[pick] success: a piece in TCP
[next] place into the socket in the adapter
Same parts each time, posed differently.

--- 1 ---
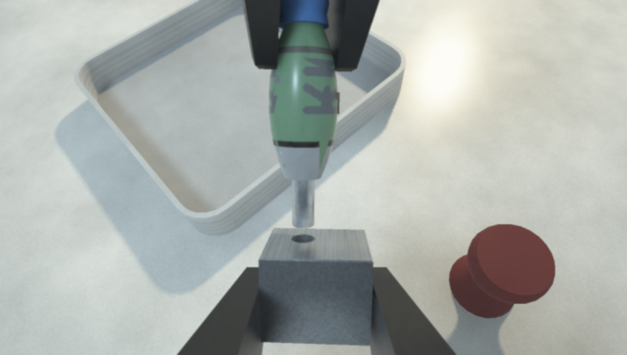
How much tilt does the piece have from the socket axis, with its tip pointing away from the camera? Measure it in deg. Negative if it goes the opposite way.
0.0

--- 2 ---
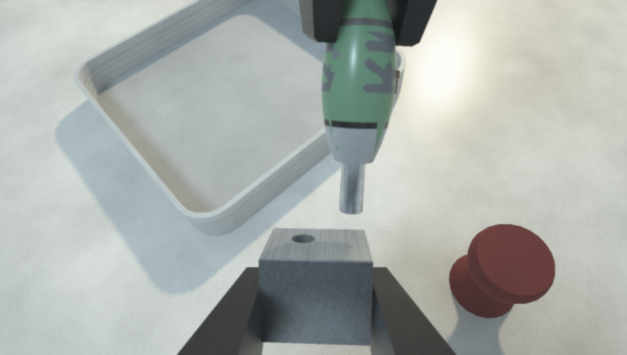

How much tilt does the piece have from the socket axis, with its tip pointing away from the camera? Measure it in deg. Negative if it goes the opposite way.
1.8

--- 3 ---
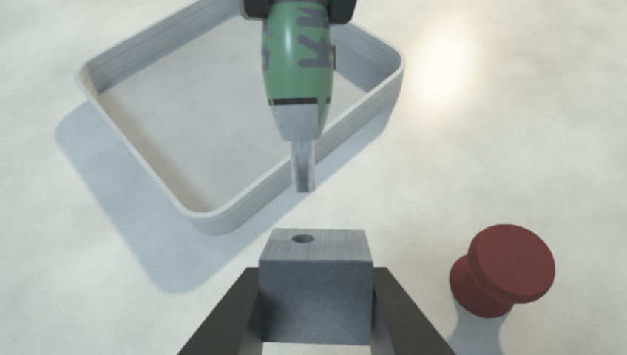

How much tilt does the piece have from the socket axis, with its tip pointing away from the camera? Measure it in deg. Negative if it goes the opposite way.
0.2

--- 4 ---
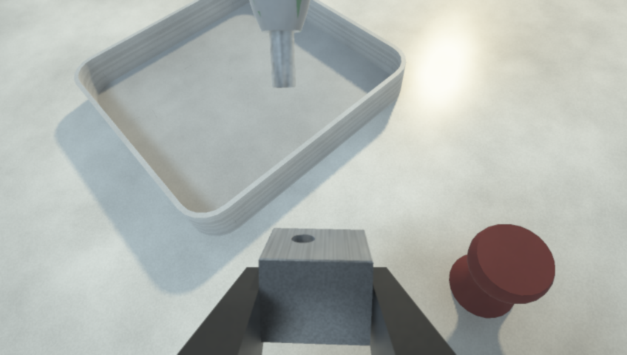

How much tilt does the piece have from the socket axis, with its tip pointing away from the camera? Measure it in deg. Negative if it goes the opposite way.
5.7

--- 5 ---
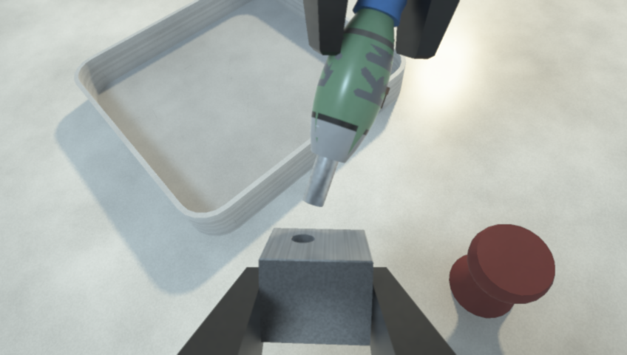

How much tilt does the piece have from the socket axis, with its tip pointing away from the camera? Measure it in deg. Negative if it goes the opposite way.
-2.4

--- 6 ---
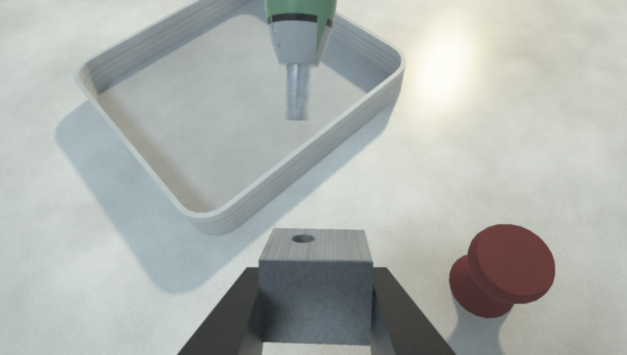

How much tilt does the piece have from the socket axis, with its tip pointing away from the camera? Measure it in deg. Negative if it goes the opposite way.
-0.6

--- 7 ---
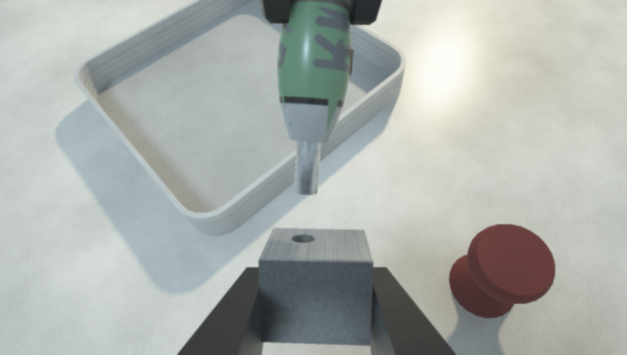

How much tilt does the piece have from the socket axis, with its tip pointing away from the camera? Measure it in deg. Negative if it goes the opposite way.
-1.5

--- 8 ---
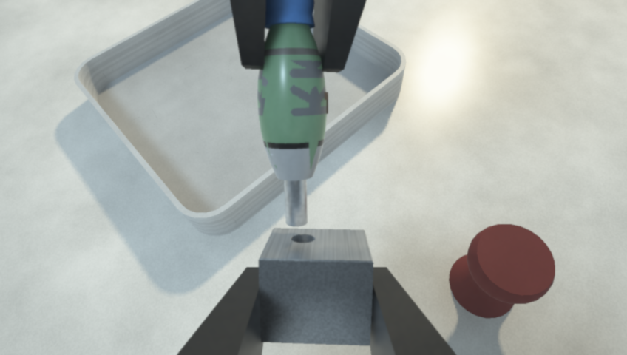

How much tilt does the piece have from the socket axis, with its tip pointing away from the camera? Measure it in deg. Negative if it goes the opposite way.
2.5
